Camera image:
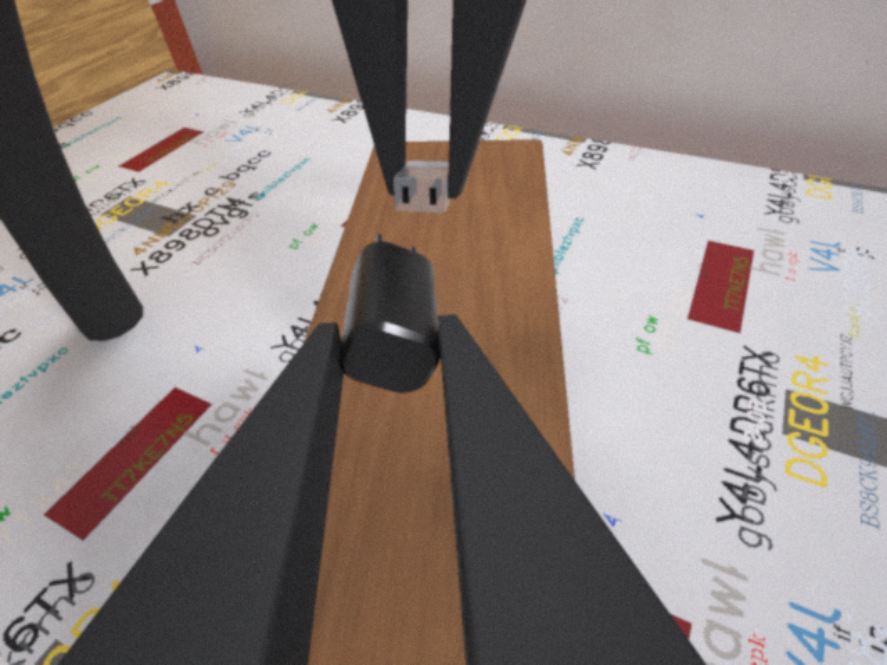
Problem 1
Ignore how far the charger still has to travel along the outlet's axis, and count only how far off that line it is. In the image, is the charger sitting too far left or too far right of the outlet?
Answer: Right
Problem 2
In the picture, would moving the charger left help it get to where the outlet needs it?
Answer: Yes
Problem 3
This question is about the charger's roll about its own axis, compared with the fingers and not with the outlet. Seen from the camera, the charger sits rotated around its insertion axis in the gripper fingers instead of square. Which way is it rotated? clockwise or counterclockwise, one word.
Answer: clockwise
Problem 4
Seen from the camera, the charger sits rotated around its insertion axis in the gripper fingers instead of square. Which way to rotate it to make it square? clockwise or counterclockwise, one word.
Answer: counterclockwise
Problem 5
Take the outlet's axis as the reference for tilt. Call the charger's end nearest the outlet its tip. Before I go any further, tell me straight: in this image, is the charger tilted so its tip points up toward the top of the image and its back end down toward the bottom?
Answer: Yes
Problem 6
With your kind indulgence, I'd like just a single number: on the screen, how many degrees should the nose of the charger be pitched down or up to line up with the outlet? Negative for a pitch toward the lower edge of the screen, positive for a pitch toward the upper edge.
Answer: -5°
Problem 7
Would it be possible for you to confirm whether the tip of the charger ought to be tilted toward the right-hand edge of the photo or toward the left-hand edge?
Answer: It ought to be tilted toward the right-hand edge.
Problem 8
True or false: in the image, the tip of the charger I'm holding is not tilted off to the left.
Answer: False
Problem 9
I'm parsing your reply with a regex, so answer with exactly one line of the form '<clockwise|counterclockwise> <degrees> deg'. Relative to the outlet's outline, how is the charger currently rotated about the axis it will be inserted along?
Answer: clockwise 25 deg
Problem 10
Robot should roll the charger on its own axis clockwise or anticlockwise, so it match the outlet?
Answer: anticlockwise
